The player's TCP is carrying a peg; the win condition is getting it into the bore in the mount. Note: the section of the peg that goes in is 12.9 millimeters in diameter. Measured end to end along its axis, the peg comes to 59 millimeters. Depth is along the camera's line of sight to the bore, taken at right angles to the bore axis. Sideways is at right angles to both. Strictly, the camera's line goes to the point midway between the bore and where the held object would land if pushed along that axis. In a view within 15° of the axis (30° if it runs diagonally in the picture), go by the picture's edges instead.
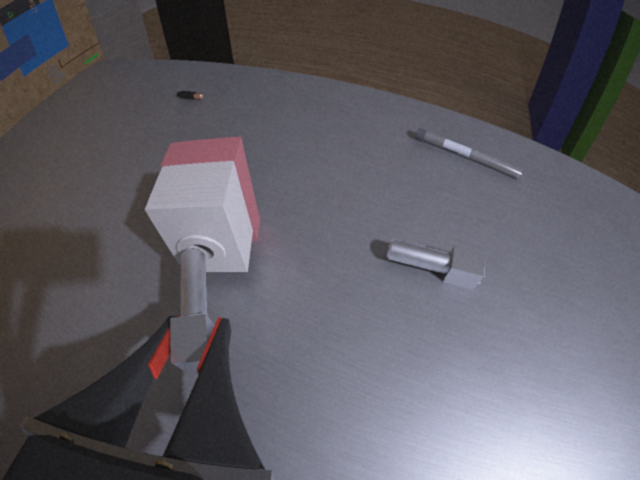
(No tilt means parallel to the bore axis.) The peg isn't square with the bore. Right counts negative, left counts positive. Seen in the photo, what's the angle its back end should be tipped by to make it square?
10°
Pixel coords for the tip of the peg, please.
(193, 253)
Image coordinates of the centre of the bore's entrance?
(200, 252)
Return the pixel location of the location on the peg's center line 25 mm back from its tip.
(193, 297)
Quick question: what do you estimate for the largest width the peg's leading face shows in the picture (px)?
19
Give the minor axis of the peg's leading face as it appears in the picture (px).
10
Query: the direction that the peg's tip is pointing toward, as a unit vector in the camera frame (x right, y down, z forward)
[-0.20, -0.81, 0.55]
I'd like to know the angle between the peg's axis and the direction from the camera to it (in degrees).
56
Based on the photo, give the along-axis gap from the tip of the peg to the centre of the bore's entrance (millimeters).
1.9
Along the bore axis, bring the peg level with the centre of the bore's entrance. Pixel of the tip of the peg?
(194, 250)
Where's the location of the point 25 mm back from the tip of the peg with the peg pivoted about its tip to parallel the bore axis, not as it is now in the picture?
(184, 297)
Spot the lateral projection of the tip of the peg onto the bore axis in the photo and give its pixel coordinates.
(200, 255)
